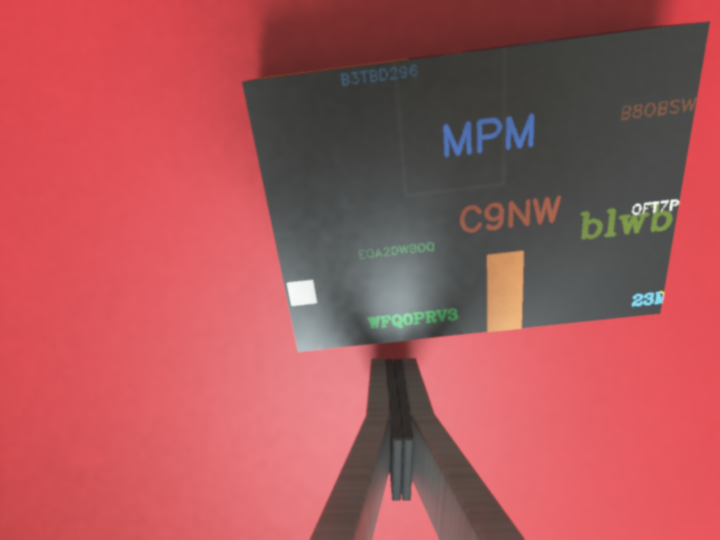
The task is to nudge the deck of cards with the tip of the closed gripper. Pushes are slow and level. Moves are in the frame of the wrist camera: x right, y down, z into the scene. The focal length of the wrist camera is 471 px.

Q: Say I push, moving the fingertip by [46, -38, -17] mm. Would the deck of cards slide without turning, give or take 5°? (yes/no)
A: no

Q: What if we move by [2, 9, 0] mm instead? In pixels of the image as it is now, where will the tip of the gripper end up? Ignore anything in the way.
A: [398, 416]
